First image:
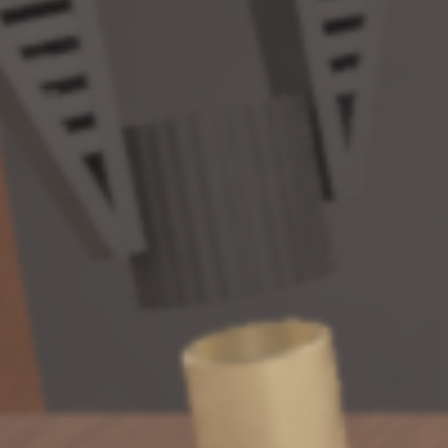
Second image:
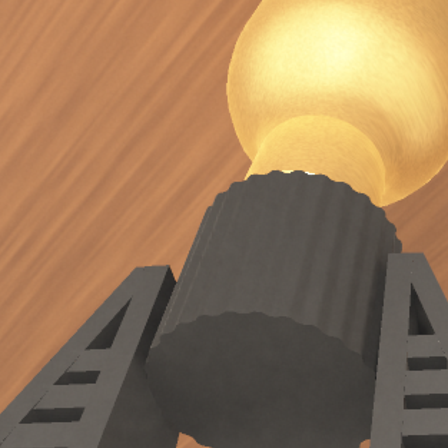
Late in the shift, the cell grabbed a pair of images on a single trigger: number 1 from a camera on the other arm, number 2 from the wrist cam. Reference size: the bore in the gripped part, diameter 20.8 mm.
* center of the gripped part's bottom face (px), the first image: [237, 287]
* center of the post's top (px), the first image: [256, 340]
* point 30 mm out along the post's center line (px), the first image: [225, 122]
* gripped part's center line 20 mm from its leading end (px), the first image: [210, 139]
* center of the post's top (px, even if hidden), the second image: [299, 234]
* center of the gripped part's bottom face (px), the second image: [302, 251]
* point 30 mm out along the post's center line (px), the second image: [246, 385]
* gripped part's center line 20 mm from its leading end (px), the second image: [271, 369]
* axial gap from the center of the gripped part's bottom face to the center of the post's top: 8 mm
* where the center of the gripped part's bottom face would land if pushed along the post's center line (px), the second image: [314, 215]
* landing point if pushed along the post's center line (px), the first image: [246, 349]
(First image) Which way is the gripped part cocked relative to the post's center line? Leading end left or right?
right
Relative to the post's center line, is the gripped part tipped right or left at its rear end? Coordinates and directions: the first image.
left
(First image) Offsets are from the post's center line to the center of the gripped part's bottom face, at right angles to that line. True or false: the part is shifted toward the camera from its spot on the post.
True
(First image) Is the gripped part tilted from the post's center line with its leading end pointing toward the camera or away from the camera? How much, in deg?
toward, 6°
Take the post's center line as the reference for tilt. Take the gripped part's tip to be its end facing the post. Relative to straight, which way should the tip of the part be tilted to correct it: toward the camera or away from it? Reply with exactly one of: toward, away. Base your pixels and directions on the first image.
away
